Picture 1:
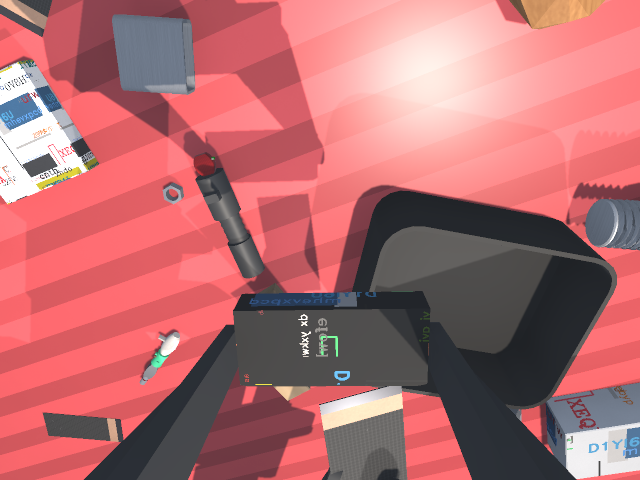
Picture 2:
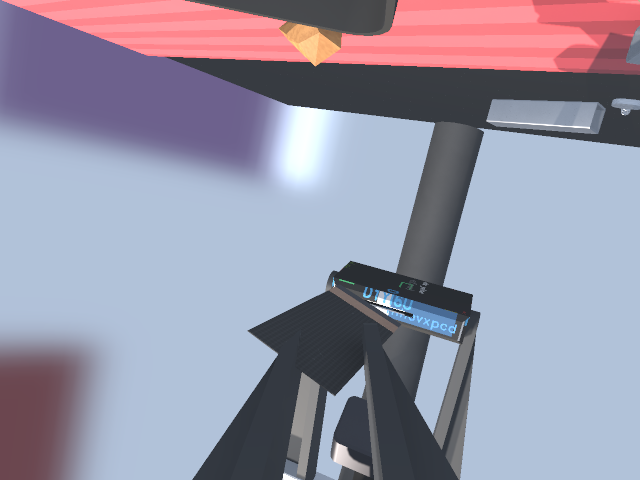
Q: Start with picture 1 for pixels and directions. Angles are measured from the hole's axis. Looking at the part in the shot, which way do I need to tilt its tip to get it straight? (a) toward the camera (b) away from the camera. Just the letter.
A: b
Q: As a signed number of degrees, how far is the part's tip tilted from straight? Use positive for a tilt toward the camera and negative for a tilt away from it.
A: +7.5°
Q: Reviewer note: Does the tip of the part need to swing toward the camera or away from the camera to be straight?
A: The tip needs to swing 7.5° away from the camera.
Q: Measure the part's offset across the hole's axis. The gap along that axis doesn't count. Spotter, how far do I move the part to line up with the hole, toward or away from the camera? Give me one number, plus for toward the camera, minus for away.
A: +3 mm
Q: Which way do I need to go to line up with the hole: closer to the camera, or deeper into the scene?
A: Closer to the camera.
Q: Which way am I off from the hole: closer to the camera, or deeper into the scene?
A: Deeper into the scene.
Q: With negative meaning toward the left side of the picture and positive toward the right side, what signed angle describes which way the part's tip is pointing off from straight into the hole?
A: -4.6°
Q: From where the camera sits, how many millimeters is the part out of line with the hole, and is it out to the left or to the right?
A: 2 mm, to the right
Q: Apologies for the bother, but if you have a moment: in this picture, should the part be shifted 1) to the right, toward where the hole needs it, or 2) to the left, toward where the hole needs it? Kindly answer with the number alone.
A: 2
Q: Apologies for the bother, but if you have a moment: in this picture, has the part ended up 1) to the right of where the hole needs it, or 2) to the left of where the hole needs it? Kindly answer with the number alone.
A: 1
